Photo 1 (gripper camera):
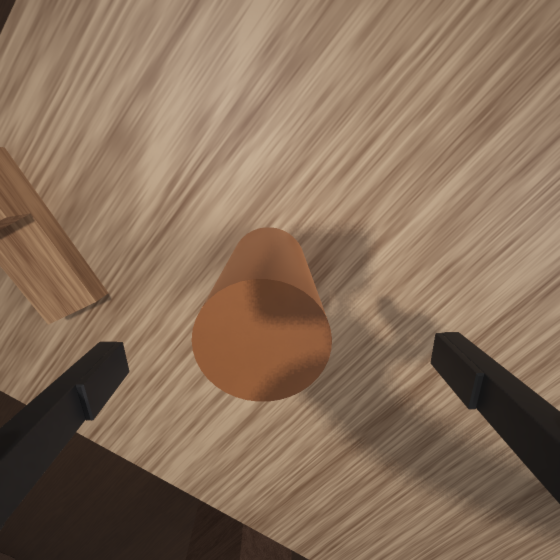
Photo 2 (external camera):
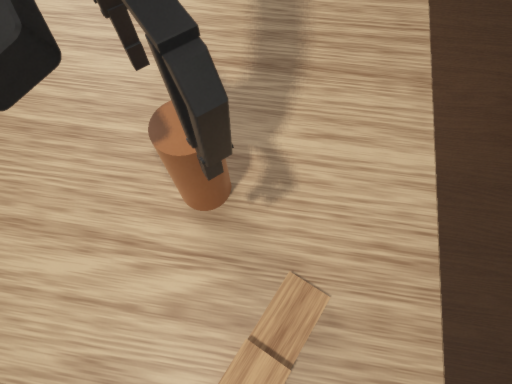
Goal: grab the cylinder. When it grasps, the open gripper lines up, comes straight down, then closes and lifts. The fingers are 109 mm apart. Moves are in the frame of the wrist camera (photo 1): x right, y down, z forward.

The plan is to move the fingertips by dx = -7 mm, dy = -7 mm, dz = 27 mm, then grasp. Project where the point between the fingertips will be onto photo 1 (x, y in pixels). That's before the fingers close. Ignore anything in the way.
(264, 321)

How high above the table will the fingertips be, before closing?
94 mm

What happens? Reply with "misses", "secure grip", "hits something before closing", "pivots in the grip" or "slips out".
secure grip
